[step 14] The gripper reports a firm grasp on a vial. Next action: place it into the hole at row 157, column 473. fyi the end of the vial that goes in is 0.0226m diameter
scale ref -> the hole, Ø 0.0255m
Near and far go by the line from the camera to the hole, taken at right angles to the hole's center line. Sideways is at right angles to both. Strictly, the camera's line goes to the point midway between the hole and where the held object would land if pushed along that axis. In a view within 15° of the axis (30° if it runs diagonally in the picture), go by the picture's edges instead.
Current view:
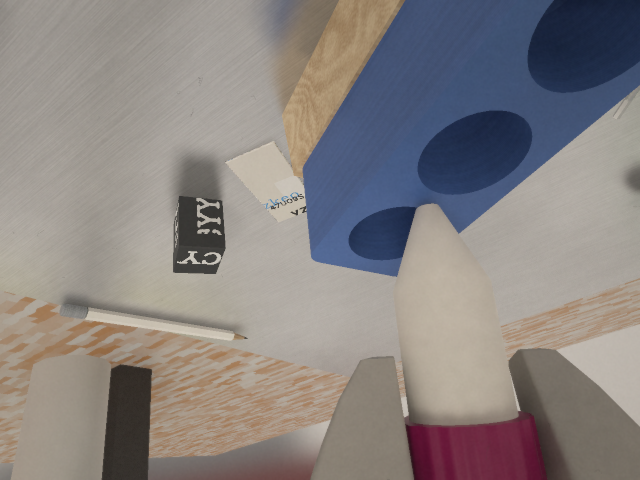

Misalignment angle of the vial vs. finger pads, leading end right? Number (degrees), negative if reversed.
-2
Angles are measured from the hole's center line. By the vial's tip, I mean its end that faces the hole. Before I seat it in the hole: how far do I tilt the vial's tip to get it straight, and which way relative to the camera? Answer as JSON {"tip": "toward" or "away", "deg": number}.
{"tip": "away", "deg": 16}
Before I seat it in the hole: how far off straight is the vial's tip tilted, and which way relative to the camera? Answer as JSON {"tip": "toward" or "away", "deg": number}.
{"tip": "toward", "deg": 16}
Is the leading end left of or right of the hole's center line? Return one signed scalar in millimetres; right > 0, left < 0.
-13.8
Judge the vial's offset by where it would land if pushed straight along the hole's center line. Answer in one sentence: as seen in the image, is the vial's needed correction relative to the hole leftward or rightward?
Its needed correction is rightward.
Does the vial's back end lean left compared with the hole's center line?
yes
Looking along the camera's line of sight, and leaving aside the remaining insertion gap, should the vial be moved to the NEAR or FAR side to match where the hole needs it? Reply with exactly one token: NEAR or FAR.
NEAR
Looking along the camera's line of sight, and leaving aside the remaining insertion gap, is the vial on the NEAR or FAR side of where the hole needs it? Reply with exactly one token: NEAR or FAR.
FAR
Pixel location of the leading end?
(427, 208)
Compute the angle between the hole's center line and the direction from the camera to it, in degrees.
50 deg
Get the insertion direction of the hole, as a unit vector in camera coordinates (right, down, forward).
[-0.09, -0.81, 0.58]
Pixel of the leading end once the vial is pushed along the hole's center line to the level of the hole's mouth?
(425, 201)
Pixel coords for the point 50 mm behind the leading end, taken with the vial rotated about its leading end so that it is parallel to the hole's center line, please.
(494, 418)
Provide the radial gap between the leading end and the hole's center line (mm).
16.5 mm
